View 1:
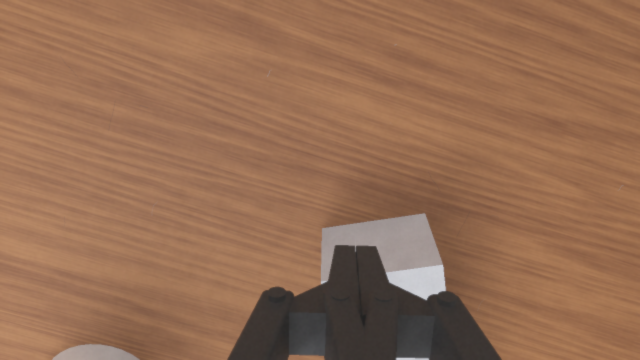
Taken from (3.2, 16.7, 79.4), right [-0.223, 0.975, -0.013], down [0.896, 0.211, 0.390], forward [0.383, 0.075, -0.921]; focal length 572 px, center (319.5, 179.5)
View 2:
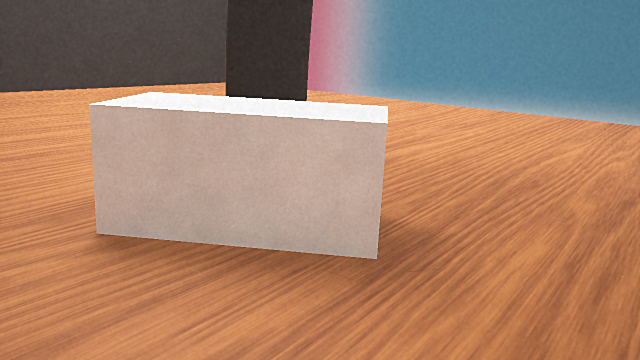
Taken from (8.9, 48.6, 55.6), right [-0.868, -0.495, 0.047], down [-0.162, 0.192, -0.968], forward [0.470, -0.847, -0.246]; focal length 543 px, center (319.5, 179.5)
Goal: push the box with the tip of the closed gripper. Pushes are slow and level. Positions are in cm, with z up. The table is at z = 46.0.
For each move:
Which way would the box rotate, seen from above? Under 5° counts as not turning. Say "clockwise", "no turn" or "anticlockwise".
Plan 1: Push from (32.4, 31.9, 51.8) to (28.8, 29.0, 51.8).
no turn
